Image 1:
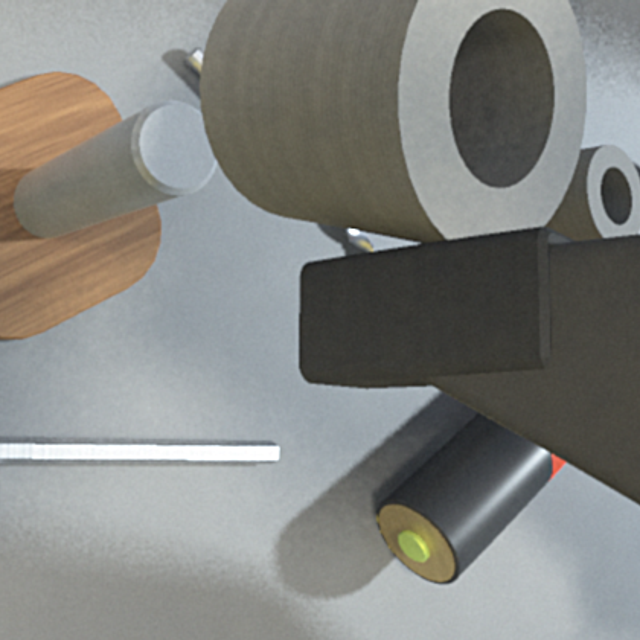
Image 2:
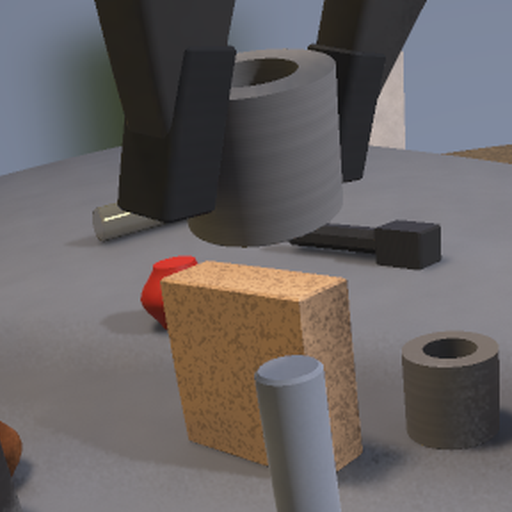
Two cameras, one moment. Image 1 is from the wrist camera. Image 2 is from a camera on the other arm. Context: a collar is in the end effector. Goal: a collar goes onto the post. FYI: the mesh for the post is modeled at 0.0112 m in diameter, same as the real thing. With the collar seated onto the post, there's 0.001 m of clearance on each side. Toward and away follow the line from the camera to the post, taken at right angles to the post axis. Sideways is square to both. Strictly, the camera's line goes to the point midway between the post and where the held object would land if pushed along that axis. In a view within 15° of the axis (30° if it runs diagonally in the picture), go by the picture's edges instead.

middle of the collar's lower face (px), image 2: (265, 209)
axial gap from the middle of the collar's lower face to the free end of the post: 25 mm
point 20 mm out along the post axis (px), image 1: (282, 105)
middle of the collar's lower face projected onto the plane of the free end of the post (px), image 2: (282, 366)

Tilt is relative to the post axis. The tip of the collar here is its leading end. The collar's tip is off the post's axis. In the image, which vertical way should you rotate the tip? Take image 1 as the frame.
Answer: Down
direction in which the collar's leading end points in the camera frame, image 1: [-0.64, -0.30, 0.71]

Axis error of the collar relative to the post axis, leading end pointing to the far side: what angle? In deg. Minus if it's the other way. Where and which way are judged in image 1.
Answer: 0
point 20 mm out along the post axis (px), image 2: (274, 243)
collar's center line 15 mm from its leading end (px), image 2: (254, 115)
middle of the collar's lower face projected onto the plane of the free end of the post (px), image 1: (170, 144)
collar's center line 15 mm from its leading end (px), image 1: (438, 94)
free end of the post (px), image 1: (178, 146)

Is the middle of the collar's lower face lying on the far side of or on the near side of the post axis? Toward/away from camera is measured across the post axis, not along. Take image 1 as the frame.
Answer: near side

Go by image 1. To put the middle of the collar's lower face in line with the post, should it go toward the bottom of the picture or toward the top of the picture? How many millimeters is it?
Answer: 1 mm down
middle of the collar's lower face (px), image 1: (305, 89)
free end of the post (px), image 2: (288, 367)

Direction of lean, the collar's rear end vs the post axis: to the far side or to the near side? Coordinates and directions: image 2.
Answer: near side

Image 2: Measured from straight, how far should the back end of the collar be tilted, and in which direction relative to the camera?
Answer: 15°, away from the camera

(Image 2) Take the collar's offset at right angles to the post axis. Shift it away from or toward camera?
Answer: Toward
